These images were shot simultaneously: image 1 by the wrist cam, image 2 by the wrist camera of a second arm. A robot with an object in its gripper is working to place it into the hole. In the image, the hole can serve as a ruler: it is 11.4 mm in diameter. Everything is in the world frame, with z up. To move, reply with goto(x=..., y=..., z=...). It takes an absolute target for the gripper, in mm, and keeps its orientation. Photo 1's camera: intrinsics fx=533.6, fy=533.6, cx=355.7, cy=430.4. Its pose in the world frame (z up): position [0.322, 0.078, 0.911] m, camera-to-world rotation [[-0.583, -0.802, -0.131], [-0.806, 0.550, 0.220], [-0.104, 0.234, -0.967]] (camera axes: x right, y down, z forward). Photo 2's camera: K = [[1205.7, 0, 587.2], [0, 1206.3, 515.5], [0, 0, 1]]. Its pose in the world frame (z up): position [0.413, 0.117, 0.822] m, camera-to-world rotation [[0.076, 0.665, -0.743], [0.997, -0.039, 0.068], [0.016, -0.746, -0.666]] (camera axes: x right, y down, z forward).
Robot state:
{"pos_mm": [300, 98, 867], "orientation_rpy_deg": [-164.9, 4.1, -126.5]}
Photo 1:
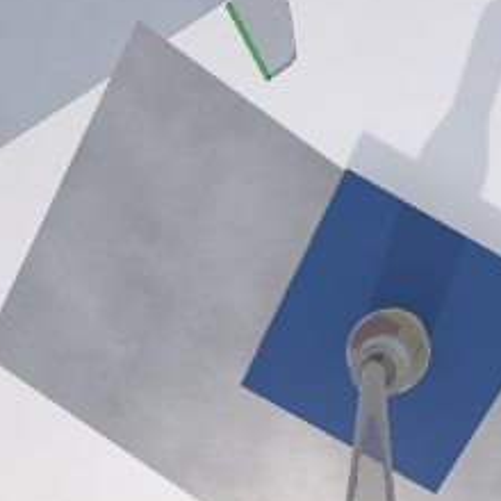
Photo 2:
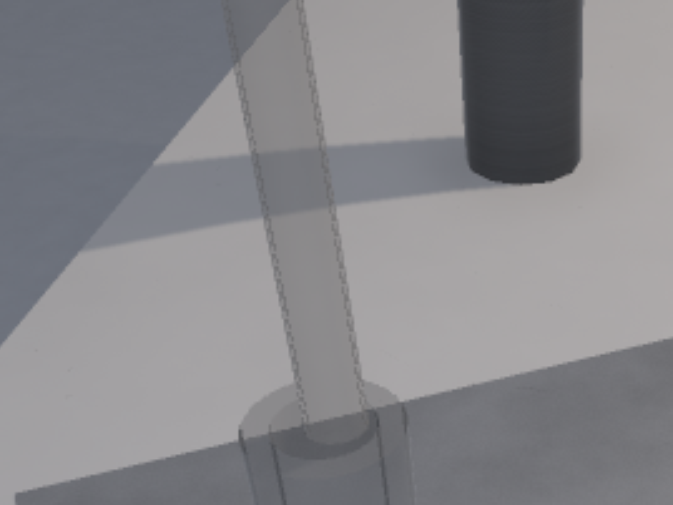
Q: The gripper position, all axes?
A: [300, 98, 867]
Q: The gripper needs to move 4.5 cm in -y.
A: goto(x=300, y=53, z=867)
